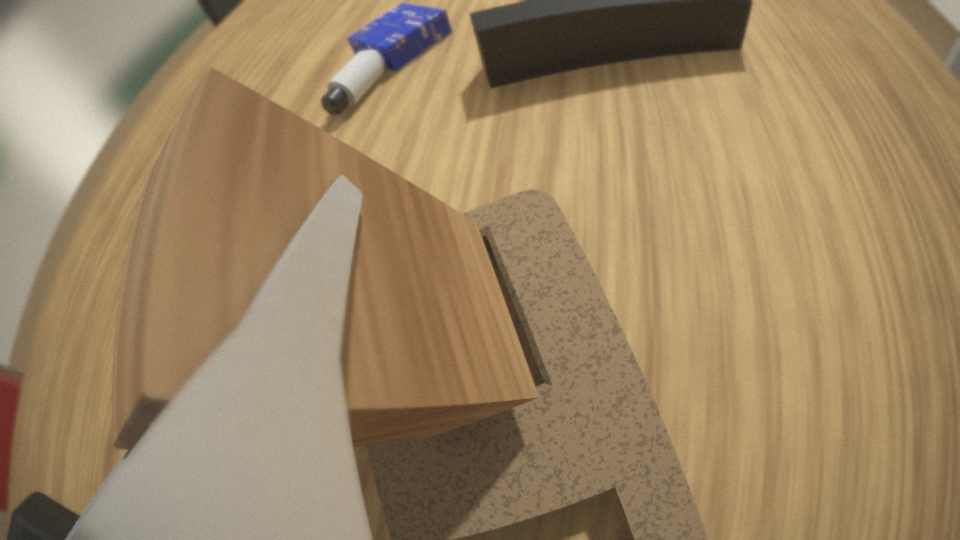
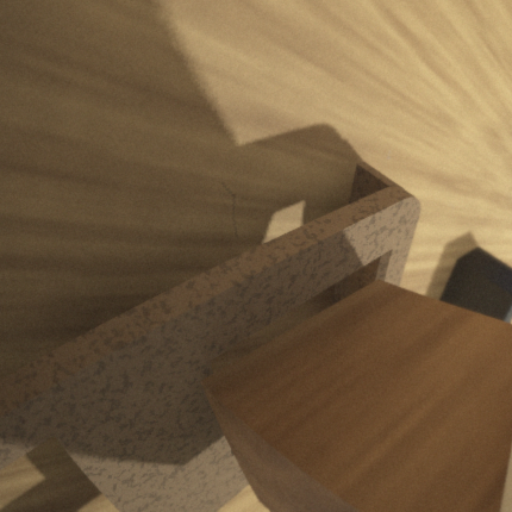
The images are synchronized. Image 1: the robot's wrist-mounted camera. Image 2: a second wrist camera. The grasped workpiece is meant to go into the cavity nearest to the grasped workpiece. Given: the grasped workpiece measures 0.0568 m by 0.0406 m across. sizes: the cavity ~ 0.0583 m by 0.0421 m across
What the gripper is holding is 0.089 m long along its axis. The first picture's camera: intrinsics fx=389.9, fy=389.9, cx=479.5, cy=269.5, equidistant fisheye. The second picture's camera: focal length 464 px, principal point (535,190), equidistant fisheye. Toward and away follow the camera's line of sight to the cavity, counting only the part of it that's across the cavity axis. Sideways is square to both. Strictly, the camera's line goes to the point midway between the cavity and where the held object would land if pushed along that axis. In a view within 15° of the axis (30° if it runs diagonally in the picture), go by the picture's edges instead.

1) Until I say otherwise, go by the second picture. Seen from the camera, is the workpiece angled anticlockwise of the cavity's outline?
No
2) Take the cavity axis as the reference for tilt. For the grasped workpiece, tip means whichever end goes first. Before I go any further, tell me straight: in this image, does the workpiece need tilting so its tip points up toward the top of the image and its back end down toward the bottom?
Yes
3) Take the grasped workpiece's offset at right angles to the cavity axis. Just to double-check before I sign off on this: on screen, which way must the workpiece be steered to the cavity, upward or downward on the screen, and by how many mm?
Upward, 6 mm
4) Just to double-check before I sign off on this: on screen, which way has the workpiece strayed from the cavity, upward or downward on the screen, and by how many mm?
Downward, 6 mm
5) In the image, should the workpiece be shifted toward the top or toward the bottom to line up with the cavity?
Toward the top
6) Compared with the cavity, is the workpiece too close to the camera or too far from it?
Too close
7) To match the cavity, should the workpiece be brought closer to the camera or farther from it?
Farther
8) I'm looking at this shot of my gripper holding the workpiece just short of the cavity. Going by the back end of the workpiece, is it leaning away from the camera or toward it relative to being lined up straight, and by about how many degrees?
Toward the camera, 21°
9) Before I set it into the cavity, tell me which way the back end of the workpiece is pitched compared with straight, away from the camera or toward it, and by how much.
Toward the camera by 21°
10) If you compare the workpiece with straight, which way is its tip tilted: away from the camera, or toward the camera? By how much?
Away from the camera, 21 degrees
